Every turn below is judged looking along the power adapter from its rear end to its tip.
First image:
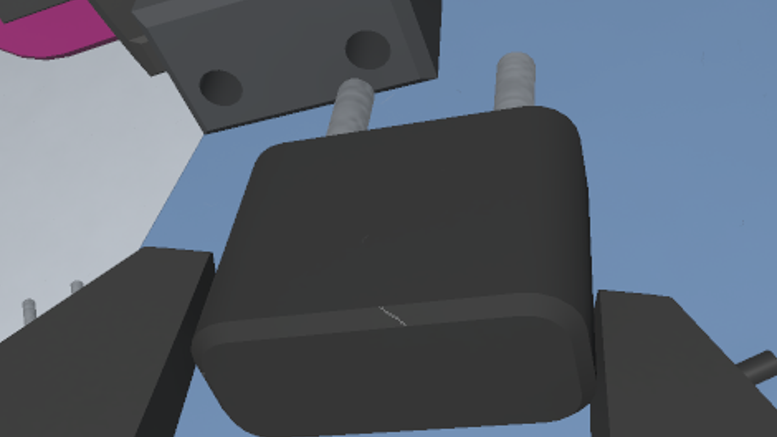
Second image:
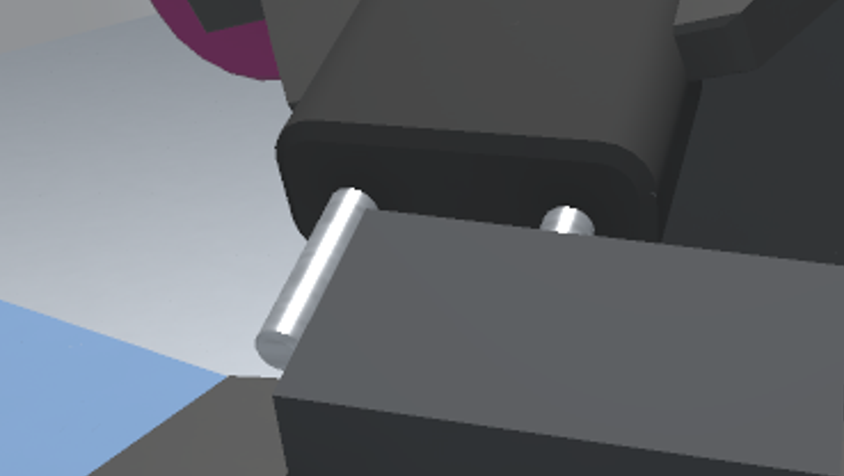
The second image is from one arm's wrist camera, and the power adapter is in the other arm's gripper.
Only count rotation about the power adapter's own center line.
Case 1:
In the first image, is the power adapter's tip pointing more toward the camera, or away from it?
Away
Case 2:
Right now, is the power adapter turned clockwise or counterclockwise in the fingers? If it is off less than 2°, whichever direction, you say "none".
Counterclockwise
